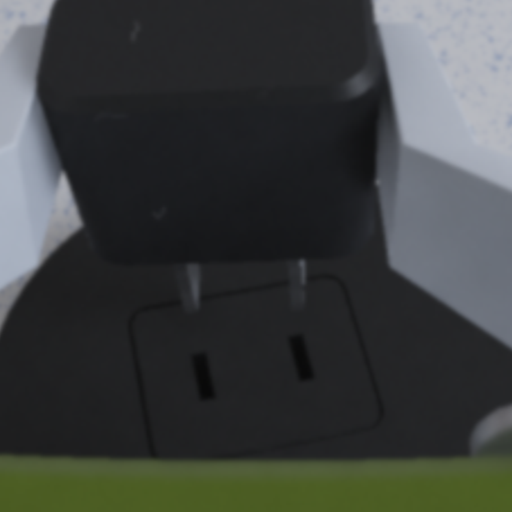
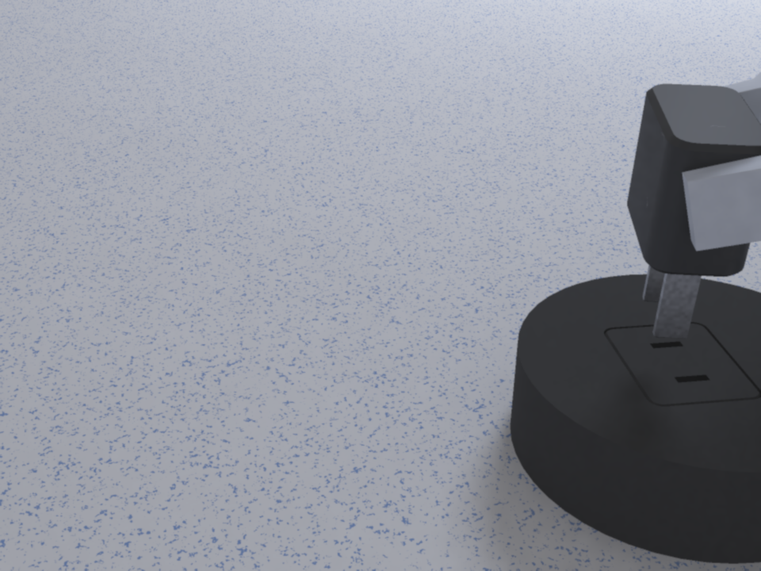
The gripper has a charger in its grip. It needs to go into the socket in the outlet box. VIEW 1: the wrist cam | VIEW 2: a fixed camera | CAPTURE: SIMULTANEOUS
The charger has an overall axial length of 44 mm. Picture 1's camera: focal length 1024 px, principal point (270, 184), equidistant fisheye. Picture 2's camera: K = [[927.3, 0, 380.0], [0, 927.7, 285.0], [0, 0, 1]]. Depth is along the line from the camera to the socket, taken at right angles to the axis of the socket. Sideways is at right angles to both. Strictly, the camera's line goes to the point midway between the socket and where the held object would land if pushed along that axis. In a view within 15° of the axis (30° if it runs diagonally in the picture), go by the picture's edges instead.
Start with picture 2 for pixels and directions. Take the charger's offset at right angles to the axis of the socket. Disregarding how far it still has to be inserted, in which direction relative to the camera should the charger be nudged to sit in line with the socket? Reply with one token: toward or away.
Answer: away
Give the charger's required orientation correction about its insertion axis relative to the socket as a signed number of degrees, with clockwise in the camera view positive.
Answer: -12°
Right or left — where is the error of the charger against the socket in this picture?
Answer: Left
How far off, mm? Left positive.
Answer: 4 mm
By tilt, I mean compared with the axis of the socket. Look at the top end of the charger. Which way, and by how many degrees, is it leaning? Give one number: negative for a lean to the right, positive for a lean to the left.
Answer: -2°
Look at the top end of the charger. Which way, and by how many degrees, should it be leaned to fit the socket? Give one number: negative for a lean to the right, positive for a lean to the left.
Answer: +2°
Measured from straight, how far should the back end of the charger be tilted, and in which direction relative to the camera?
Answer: 3°, away from the camera
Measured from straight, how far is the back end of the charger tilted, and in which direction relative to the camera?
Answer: 3°, toward the camera
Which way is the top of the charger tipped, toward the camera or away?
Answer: toward
